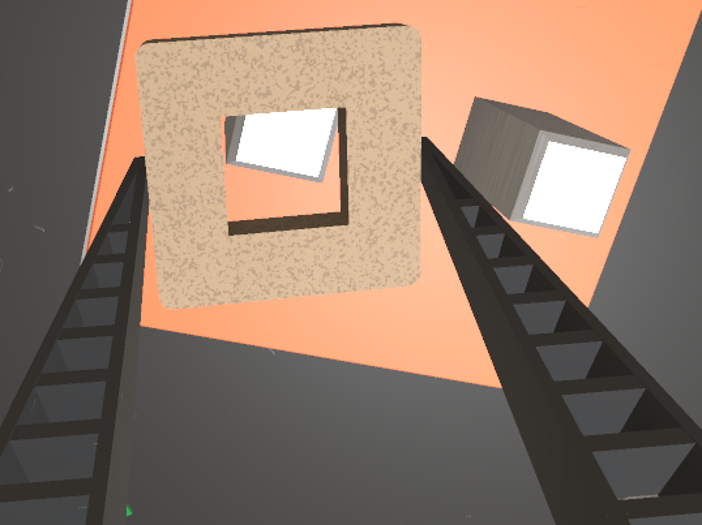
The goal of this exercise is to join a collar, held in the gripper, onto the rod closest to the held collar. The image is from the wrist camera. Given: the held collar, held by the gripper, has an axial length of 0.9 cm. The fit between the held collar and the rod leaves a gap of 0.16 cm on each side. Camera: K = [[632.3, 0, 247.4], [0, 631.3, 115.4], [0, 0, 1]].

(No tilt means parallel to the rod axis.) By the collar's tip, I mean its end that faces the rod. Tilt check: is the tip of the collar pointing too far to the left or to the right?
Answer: left
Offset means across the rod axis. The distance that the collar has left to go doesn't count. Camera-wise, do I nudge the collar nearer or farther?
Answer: nearer
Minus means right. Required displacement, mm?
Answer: -4 mm
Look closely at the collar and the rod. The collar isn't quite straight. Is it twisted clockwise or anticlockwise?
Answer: anticlockwise
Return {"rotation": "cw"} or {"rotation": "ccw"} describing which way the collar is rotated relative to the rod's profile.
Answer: {"rotation": "ccw"}
